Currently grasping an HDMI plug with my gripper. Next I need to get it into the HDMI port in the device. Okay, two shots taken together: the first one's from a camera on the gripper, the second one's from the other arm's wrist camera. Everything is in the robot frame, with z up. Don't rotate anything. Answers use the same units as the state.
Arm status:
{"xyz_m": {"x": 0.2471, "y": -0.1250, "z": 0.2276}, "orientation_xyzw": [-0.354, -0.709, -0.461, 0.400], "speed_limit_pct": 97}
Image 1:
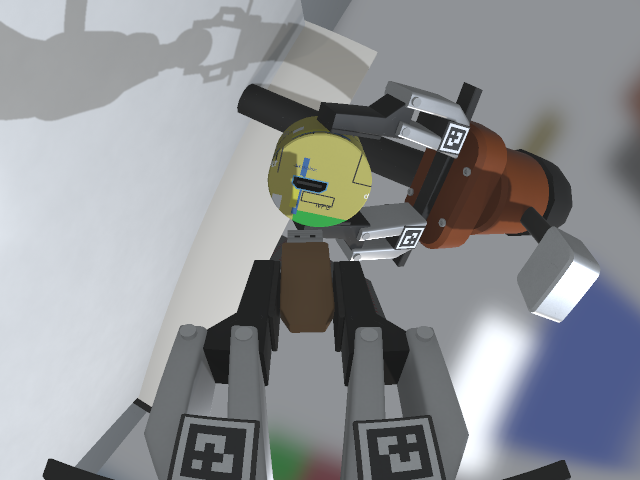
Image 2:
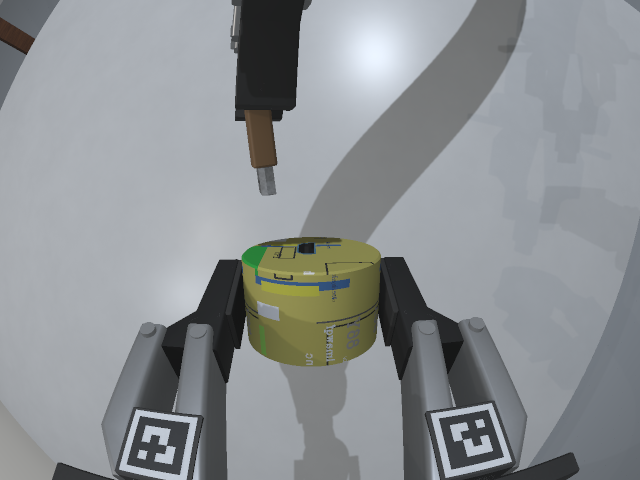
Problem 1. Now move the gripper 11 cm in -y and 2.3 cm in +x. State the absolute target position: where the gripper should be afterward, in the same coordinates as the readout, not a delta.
{"x": 0.2701, "y": -0.2350, "z": 0.2276}
